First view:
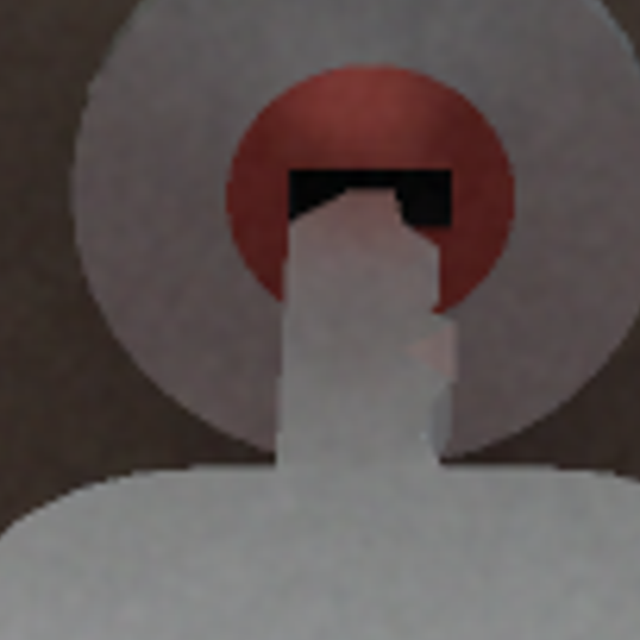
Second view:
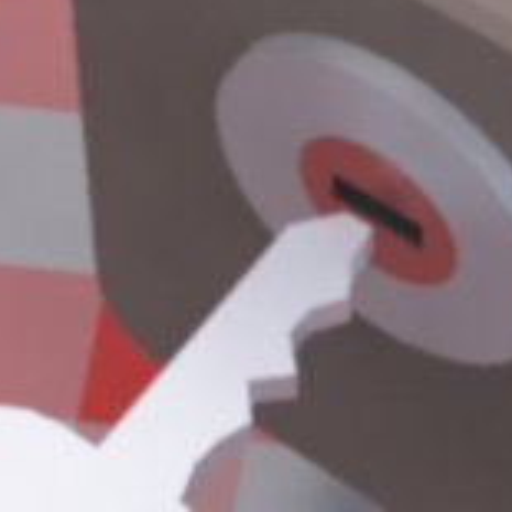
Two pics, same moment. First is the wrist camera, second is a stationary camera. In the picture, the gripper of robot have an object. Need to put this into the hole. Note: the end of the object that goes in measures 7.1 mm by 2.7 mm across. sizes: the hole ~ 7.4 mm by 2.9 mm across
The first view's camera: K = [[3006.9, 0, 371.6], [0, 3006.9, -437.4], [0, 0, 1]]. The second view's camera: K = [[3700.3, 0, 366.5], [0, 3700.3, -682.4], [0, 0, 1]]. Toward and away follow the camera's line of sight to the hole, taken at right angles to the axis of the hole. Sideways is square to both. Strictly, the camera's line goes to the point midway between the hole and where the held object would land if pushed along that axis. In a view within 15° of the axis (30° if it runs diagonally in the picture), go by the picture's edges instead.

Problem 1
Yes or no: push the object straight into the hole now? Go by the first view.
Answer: Yes. It's lined up and straight, so guide it straight in.
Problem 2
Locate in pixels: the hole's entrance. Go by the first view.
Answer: [370, 199]
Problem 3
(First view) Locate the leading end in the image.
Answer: [370, 219]
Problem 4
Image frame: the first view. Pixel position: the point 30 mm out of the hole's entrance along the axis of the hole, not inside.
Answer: [370, 573]
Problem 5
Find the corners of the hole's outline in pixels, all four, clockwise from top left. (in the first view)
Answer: [288, 169], [452, 169], [452, 228], [289, 228]
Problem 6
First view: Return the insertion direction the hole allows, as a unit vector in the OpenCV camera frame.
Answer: [0.00, -0.24, 0.97]
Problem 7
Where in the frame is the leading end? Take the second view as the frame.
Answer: [359, 232]
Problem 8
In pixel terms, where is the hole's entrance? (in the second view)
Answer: [377, 211]
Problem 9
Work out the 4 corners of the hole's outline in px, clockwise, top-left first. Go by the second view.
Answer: [332, 171], [422, 225], [422, 251], [332, 197]
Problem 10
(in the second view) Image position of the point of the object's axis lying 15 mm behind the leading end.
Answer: [223, 393]
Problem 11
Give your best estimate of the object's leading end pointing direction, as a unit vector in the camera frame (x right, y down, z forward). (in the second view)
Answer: [0.58, -0.55, 0.60]
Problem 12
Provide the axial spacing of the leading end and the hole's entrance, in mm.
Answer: 2.0
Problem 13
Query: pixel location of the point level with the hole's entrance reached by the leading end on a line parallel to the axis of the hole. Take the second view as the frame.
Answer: [377, 211]
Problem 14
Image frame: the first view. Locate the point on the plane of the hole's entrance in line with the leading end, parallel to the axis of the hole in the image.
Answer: [370, 199]
